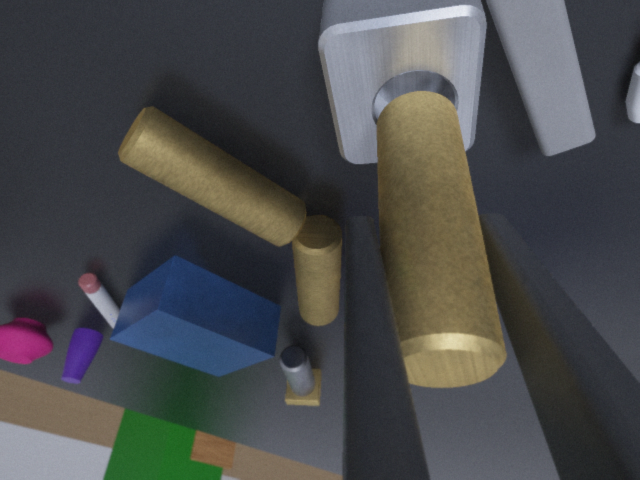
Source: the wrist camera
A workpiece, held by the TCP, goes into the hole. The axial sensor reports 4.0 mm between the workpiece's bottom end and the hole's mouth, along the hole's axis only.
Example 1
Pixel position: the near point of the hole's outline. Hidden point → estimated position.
(411, 73)
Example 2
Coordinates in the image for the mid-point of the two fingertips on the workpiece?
(423, 225)
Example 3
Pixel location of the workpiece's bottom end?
(416, 121)
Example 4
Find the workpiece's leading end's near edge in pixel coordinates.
(413, 93)
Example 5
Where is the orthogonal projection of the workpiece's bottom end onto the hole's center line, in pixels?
(415, 116)
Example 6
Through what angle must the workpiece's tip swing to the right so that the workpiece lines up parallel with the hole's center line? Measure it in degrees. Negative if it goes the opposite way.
1
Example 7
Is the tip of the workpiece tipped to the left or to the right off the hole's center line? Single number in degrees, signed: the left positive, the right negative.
1
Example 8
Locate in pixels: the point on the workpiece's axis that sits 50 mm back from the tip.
(432, 263)
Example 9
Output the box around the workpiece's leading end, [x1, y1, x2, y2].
[383, 93, 450, 146]
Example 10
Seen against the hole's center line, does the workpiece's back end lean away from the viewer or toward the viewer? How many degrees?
Toward, 1°
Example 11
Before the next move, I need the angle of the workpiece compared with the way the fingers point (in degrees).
13°
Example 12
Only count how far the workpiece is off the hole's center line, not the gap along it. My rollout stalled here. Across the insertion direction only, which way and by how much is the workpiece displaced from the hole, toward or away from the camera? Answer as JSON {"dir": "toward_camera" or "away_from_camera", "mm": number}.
{"dir": "away_from_camera", "mm": 1.6}
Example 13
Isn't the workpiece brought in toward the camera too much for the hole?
No
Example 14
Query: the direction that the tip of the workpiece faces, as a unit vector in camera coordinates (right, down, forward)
[0.06, -0.79, 0.61]
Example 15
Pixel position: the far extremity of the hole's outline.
(417, 138)
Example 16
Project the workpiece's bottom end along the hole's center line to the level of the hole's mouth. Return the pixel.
(415, 112)
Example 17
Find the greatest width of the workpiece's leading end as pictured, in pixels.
67 px
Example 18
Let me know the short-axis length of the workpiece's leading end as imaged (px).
52 px
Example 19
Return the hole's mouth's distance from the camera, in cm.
14.1 cm
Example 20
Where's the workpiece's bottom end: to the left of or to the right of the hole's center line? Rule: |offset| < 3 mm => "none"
none
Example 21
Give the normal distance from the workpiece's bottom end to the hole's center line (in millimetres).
1.6 mm
